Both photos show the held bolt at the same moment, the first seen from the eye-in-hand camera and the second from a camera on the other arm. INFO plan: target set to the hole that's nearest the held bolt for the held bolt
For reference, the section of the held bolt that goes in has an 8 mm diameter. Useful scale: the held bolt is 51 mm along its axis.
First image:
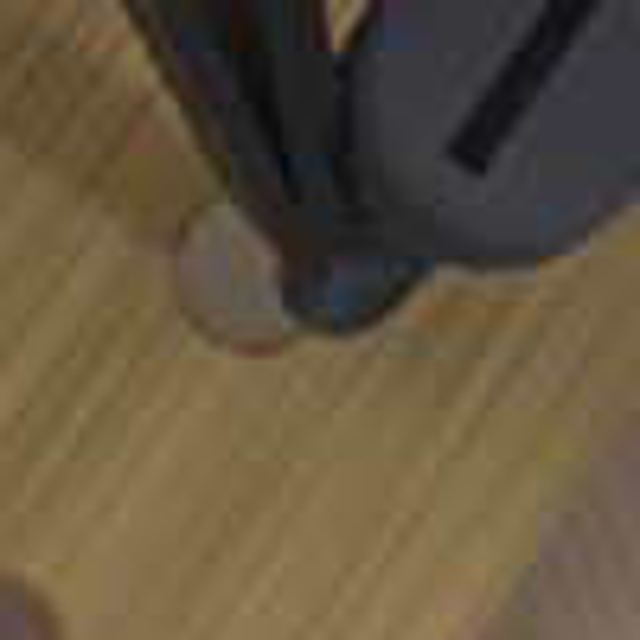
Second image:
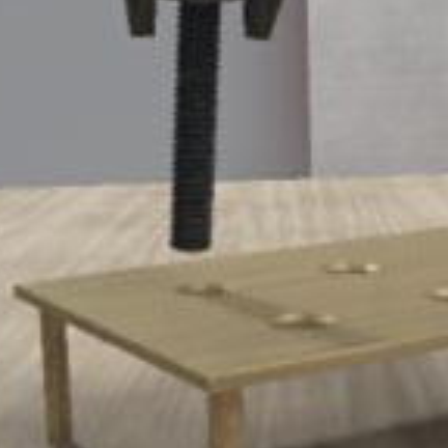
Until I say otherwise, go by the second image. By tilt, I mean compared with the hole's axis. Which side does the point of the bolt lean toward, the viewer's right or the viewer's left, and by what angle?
The viewer's left, 4.3°
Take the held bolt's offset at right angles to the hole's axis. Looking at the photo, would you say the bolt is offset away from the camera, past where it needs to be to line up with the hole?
Yes
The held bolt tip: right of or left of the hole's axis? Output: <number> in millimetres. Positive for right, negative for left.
-2.4
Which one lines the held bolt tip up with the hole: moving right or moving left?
right
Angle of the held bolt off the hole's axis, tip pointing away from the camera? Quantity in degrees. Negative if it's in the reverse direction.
+9.8
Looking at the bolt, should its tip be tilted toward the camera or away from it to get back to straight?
toward
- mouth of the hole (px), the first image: (254, 270)
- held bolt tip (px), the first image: (335, 279)
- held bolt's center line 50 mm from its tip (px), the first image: (516, 84)
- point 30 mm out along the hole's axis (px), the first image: (406, 237)
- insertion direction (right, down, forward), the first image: [-0.41, -0.02, 0.91]
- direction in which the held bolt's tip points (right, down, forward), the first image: [-0.27, 0.09, 0.96]
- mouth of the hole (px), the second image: (205, 289)
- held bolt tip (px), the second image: (190, 246)
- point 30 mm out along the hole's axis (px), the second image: (199, 119)
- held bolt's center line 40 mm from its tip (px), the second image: (198, 19)
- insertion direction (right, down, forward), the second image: [0.05, 0.98, 0.18]
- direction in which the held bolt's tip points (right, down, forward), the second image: [-0.02, 0.94, 0.35]
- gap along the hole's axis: 7.4 mm
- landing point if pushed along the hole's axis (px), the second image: (192, 287)
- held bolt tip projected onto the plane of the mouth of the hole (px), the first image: (301, 285)
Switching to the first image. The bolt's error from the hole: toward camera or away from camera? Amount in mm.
Away from camera, 2.9 mm.
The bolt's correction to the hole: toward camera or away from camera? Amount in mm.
Toward camera, 2.9 mm.
